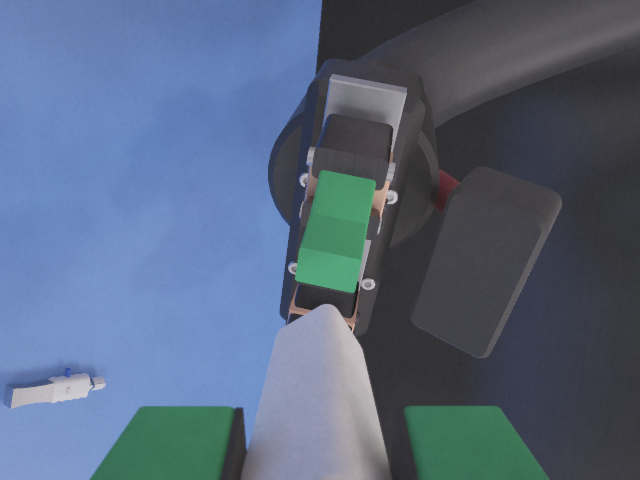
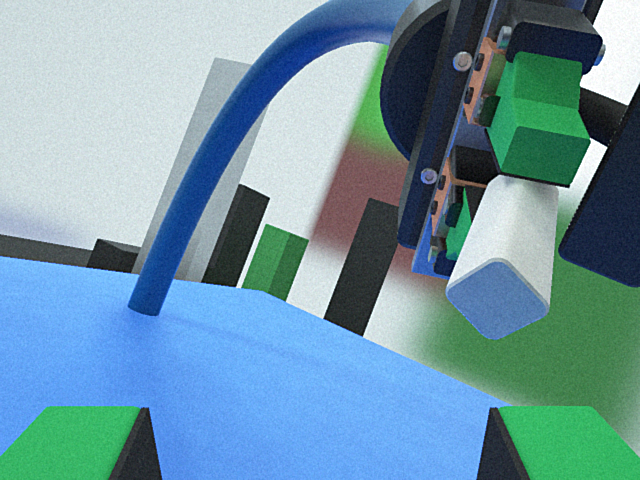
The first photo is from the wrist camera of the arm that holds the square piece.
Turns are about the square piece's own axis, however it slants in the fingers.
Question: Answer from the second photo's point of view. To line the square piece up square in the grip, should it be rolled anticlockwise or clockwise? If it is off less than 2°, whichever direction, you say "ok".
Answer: Anticlockwise

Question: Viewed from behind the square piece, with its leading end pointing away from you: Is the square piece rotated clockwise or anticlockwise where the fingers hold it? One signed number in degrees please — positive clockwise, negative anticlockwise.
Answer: -31

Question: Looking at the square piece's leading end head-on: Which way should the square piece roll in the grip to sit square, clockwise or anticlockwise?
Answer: Anticlockwise
